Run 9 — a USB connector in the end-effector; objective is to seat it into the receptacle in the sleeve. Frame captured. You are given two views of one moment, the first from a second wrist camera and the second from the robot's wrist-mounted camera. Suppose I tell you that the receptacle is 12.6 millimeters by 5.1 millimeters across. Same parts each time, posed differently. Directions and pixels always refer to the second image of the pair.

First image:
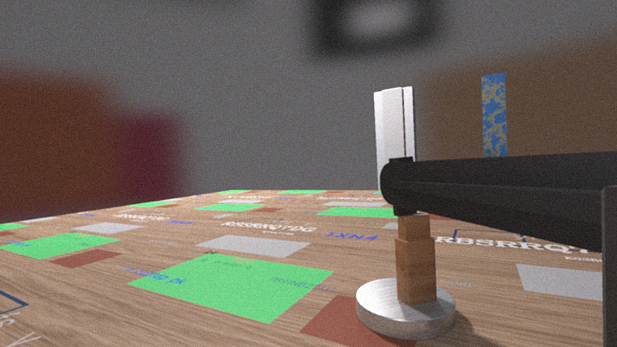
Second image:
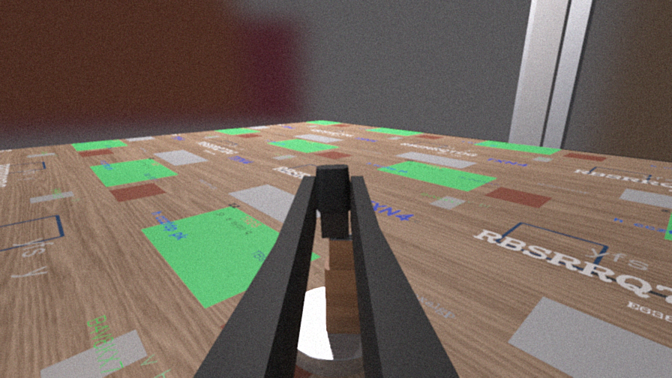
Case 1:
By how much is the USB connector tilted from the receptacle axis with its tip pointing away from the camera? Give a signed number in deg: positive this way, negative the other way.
0
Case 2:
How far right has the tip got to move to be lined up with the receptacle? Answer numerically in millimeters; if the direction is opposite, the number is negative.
5
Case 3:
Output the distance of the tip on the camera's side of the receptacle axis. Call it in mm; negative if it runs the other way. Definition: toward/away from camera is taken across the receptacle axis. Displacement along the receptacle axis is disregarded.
0
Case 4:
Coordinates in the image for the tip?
[335, 235]
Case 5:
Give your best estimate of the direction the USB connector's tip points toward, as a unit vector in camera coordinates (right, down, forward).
[0.04, 0.95, 0.31]
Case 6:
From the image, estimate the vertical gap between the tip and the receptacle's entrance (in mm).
0

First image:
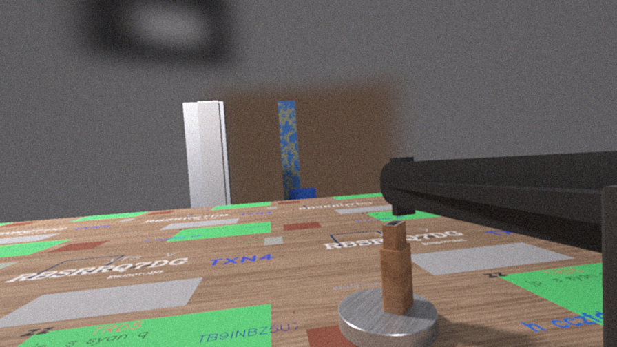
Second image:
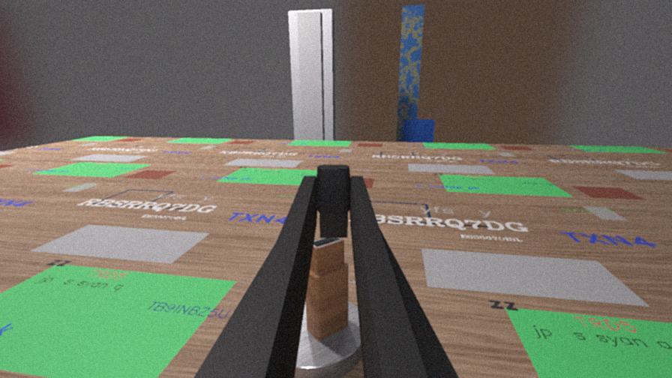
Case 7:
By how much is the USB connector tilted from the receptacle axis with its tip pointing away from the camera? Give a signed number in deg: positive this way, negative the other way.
1
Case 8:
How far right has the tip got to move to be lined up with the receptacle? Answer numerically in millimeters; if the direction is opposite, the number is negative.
-3
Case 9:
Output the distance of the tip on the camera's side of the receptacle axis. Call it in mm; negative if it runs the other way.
5
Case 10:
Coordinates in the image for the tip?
[333, 235]
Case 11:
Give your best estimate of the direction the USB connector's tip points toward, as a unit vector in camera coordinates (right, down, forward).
[0.00, 0.95, 0.31]
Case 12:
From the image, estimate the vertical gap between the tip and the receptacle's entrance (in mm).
5

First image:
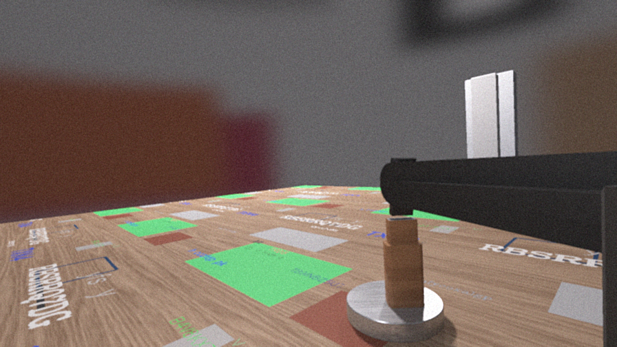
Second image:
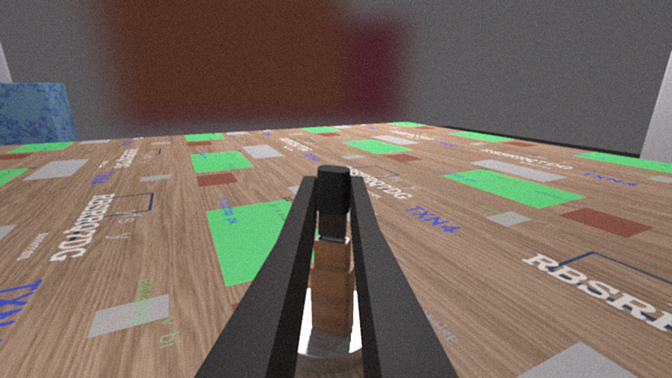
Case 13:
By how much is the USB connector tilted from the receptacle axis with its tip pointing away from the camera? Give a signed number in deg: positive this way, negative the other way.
6
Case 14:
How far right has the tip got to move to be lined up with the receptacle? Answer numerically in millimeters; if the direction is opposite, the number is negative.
0
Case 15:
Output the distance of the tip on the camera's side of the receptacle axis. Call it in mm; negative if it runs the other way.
0
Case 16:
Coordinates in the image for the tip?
[332, 234]
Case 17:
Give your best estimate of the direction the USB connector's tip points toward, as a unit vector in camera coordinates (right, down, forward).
[-0.03, 0.91, 0.41]
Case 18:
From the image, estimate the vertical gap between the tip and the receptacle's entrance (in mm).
2
